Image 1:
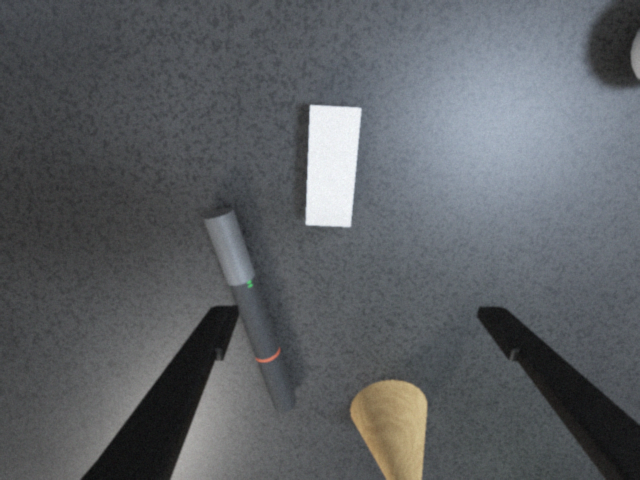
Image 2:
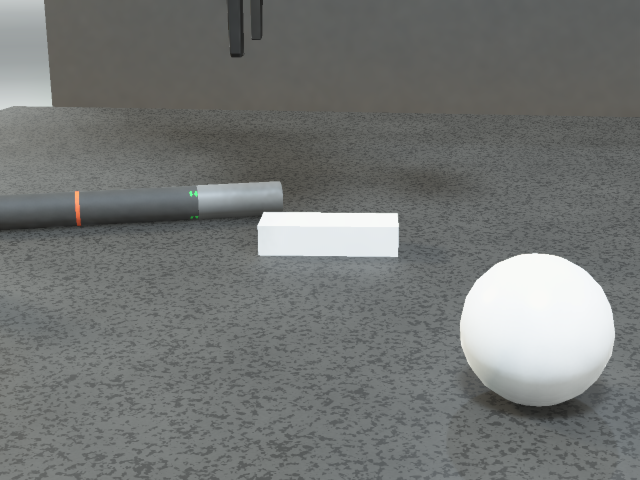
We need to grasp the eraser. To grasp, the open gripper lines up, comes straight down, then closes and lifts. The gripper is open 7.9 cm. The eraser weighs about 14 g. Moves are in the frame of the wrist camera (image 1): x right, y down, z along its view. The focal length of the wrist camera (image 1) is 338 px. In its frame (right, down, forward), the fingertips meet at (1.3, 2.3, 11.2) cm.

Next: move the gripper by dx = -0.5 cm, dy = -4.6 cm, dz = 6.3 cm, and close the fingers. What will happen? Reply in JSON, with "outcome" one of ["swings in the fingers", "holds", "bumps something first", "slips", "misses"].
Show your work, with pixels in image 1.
Open fingertips: (257, 196) and (410, 197)
Their height above the table: 0.9 cm
Way in: clear.
The fingers overlap it by 0.4 cm from their tips.
Width at the pads: 2.2 cm
Once gripped, the pads press on it head-on.
Weight: about 14 g
Center of mass: (331, 167), 1.4 cm horizontally from the middle of where it's gripped
The pads can hold that.
Answer: {"outcome": "holds"}

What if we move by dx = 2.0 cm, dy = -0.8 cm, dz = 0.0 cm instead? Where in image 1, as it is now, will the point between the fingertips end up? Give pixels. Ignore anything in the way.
(417, 287)

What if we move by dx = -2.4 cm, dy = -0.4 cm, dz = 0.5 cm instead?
(286, 294)
